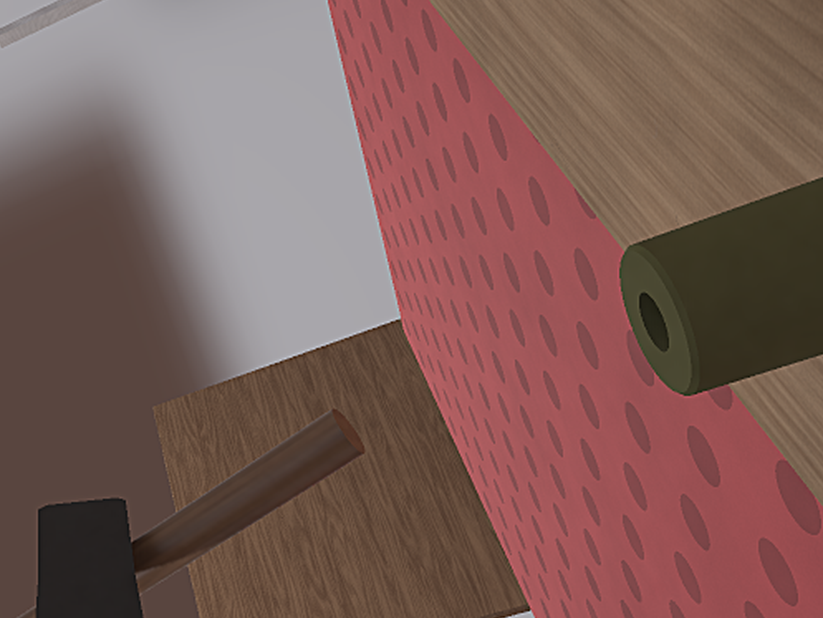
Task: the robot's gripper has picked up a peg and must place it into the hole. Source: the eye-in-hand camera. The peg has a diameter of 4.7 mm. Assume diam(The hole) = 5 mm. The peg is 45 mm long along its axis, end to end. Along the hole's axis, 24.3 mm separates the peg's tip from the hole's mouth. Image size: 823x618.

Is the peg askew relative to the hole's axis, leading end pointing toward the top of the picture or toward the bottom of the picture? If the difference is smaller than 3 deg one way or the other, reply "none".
up
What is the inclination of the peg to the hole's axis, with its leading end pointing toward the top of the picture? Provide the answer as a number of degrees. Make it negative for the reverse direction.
15
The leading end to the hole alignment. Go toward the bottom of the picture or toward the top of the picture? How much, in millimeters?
0.6 mm up
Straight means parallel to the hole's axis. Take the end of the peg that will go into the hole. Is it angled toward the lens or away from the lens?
Toward the lens
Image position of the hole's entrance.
[653, 322]
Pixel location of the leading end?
[348, 430]
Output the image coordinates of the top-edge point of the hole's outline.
[642, 292]
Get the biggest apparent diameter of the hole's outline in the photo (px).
64
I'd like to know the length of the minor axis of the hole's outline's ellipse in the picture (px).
20
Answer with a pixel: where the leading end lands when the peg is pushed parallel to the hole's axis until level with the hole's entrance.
[653, 329]
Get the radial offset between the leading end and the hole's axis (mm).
1.0
